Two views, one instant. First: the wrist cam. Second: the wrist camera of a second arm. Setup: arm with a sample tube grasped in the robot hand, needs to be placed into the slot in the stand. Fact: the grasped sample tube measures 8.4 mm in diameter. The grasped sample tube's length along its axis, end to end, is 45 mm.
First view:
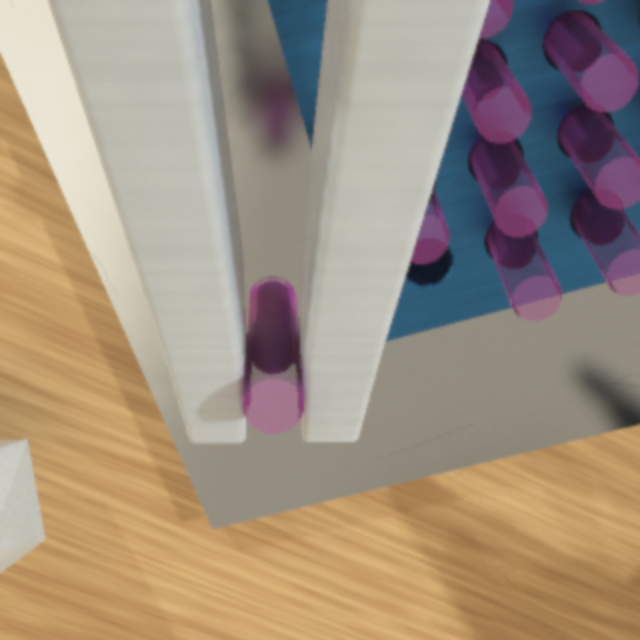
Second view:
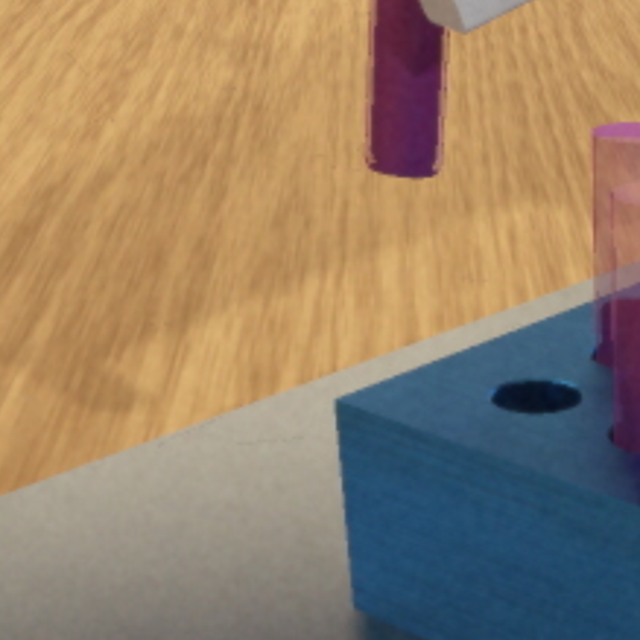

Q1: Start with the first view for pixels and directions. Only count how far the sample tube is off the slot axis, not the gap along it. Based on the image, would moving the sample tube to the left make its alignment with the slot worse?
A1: Yes
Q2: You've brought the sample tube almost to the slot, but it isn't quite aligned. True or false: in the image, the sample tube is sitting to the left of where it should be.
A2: True
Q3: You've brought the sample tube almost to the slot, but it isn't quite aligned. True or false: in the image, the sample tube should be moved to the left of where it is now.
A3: False
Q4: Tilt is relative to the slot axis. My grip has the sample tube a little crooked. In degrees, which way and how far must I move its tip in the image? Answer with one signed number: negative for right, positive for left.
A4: -2°
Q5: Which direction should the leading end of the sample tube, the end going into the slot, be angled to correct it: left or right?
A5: right
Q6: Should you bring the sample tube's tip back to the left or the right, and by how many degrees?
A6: The right, 2°
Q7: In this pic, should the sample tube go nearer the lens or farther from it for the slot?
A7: Farther
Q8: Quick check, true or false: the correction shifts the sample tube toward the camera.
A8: False
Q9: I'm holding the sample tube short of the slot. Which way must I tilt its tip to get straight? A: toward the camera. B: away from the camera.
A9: A
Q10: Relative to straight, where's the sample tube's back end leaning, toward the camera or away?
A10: It's leaning toward the camera.
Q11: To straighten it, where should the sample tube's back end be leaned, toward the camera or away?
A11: It should be leaned away from the camera.
